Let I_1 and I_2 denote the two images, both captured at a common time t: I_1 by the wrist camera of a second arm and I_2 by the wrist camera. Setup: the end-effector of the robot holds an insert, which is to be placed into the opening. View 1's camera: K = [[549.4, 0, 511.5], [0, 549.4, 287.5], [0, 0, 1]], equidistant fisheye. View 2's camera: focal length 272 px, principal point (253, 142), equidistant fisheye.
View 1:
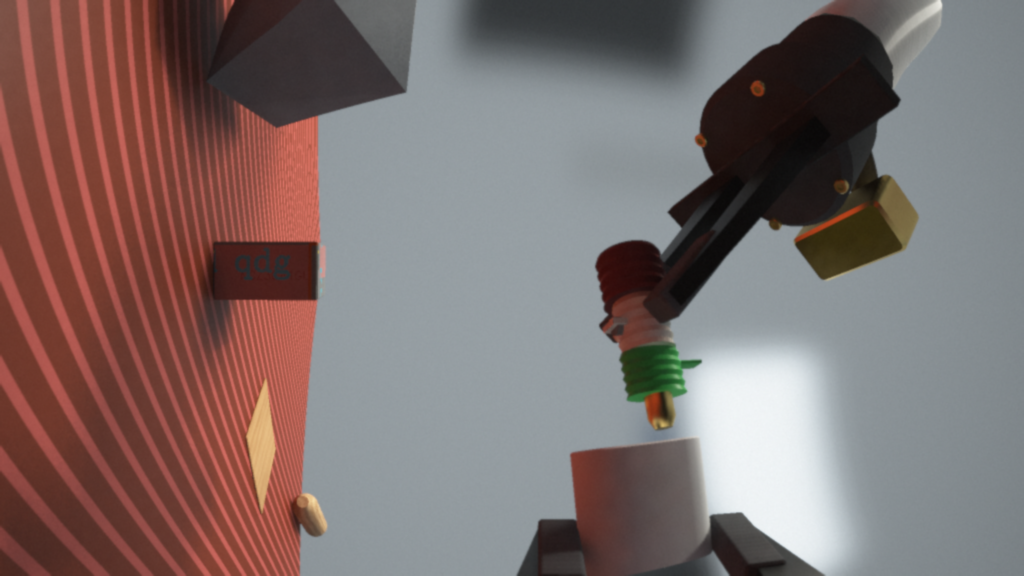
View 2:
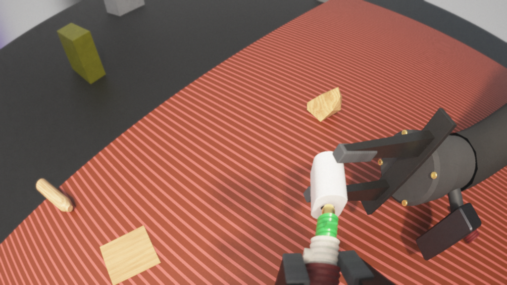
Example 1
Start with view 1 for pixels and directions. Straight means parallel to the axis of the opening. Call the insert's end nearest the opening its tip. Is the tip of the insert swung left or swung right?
It's swung right.
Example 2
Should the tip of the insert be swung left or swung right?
It should be swung left.
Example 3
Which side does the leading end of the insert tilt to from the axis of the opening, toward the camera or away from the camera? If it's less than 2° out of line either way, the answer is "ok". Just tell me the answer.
Toward
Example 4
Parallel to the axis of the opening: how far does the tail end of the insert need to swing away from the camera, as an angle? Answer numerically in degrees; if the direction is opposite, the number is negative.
-7
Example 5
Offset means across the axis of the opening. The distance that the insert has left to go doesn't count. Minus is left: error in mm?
6.6 mm
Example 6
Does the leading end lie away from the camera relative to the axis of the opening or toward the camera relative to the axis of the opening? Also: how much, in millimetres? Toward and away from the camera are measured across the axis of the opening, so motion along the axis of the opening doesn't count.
Away, 5.0 mm
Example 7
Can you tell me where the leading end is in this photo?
(663, 428)
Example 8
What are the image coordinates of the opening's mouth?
(637, 444)
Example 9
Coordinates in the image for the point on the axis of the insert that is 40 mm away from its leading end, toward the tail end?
(631, 276)
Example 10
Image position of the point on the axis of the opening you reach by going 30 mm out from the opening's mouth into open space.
(620, 317)
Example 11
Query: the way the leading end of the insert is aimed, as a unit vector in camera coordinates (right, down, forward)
[0.11, 0.89, -0.45]
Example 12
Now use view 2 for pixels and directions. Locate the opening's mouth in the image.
(327, 208)
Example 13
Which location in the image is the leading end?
(329, 206)
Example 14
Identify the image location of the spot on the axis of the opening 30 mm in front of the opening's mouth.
(329, 262)
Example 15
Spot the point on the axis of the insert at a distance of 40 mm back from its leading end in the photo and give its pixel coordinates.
(319, 284)
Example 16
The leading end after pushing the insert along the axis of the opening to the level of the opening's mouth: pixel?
(328, 200)
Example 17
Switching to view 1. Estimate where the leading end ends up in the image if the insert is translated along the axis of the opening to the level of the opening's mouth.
(665, 441)
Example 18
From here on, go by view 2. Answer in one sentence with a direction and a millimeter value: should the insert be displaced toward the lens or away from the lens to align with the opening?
It should be displaced 8.2 mm away from the lens.
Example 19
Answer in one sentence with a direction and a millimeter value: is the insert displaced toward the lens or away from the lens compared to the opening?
It is displaced 8.2 mm toward the lens.
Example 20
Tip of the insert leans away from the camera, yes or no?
Yes
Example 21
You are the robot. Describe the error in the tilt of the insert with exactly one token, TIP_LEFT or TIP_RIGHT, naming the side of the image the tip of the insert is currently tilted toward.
TIP_RIGHT
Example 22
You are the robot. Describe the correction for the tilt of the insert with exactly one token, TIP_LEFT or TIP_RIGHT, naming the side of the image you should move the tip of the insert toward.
TIP_LEFT
